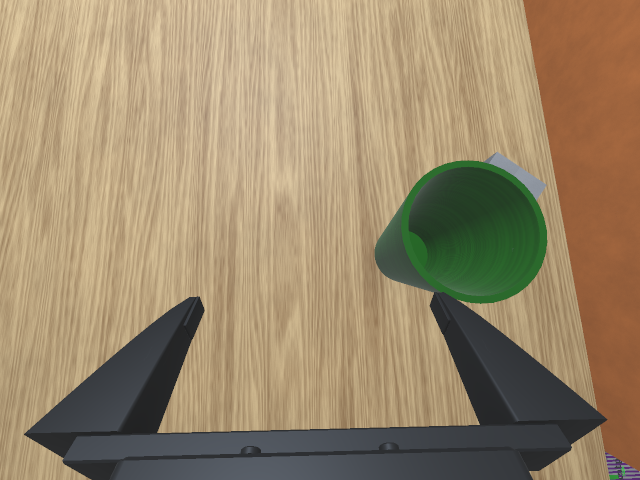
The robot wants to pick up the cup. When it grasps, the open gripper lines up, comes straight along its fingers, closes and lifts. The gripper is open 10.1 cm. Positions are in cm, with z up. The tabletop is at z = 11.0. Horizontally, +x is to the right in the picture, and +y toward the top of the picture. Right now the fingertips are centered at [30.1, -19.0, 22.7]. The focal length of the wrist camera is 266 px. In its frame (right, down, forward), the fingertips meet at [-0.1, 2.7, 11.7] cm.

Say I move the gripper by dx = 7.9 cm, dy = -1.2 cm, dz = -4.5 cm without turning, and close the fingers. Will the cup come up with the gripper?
No.

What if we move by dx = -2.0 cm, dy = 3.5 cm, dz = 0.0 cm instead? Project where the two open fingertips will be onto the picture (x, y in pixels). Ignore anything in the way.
[165, 225] and [384, 222]

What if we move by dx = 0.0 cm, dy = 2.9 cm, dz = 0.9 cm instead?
[198, 234] and [436, 230]

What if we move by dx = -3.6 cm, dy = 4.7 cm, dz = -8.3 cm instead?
[206, 233] and [336, 230]

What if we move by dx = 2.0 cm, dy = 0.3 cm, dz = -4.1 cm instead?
[266, 293] and [436, 290]

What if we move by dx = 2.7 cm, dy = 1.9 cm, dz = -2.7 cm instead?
[275, 264] and [457, 261]

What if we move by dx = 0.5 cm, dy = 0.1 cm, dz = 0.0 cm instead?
[213, 301] and [442, 296]

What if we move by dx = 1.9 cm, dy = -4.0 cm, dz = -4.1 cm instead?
[262, 370] and [438, 366]
